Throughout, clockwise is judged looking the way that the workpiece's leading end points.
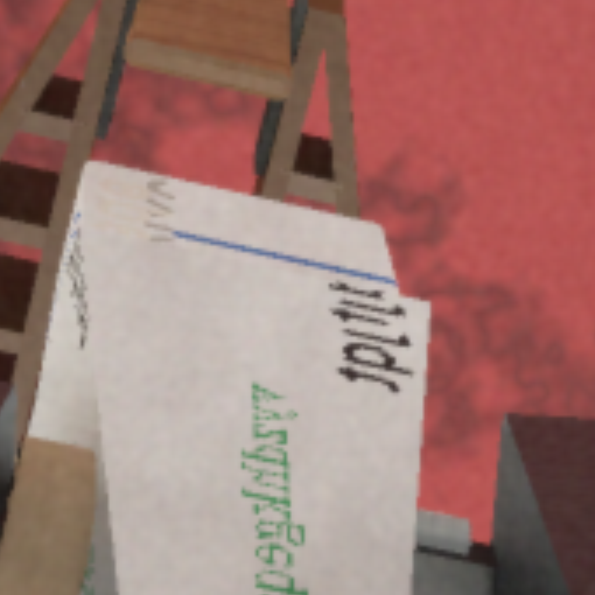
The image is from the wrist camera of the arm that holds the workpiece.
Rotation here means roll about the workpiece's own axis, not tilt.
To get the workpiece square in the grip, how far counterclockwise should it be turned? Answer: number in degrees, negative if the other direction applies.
11
